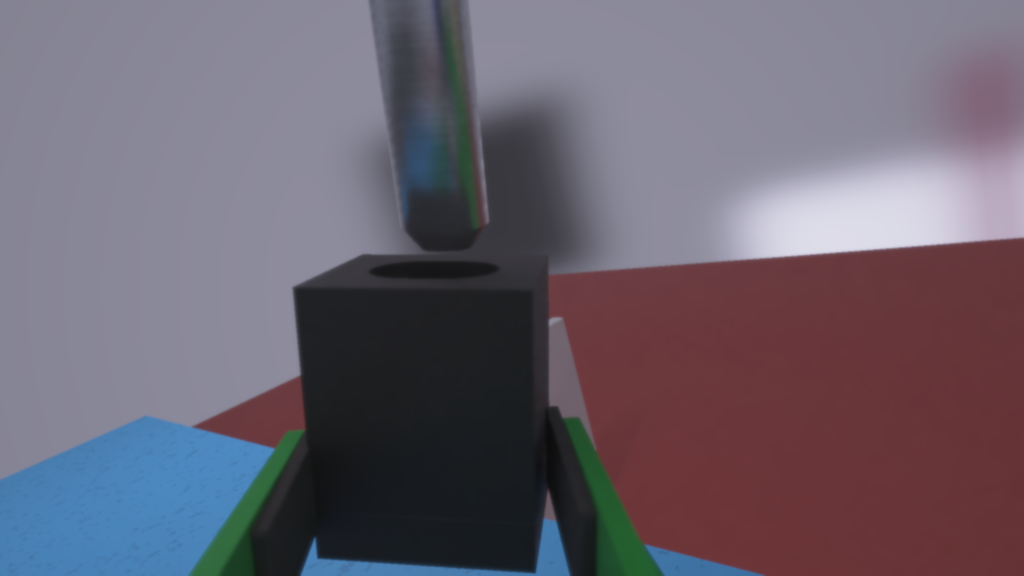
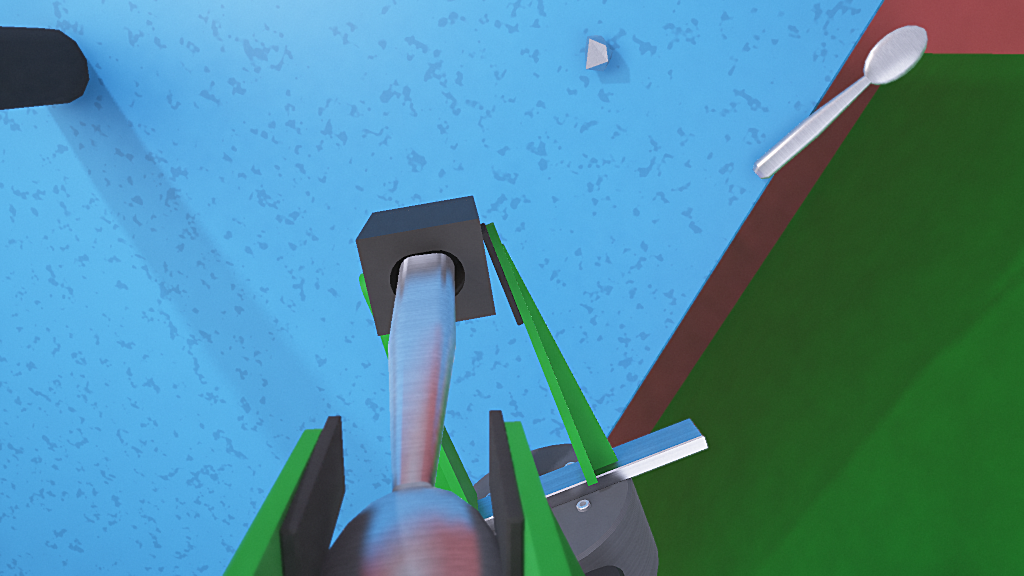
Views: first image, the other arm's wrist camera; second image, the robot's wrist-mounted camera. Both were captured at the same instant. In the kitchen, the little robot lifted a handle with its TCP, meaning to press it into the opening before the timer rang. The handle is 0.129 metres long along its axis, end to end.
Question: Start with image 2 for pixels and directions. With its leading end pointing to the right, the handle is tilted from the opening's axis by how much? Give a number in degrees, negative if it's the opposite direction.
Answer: 0.4
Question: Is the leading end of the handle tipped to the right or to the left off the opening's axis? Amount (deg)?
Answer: Right, 0.4°
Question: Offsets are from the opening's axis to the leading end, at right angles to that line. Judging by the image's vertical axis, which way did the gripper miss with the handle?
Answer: Up
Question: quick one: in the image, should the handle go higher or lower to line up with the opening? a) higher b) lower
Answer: b
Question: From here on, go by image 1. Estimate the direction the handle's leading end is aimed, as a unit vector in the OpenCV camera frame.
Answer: [0.07, 0.92, 0.38]
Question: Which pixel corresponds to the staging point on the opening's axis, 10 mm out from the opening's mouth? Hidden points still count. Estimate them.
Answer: (432, 207)
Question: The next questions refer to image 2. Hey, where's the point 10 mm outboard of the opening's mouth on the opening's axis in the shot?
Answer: (426, 288)
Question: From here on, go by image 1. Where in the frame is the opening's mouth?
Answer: (434, 269)
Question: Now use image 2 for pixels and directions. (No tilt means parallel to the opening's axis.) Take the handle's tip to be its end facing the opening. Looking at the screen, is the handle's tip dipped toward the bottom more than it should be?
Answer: No
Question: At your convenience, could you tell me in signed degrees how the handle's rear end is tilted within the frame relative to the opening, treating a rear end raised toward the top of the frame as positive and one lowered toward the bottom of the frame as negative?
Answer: -10.4°
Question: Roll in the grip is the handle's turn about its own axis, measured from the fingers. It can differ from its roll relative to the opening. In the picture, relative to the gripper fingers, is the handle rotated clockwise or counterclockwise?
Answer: It's rotated counterclockwise.
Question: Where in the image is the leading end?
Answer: (427, 263)
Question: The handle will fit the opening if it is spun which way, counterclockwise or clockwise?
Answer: counterclockwise
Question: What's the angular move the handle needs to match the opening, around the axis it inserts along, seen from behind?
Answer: 2.7 degrees counterclockwise
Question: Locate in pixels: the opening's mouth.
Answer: (427, 278)
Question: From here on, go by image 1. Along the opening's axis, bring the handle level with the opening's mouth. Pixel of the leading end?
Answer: (447, 263)
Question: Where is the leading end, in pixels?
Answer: (447, 246)
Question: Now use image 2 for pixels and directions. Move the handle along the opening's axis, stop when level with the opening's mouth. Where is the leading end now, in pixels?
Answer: (427, 260)
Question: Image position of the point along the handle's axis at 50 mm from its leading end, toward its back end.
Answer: (421, 361)
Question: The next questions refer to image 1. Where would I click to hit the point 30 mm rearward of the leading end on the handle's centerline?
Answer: (425, 59)
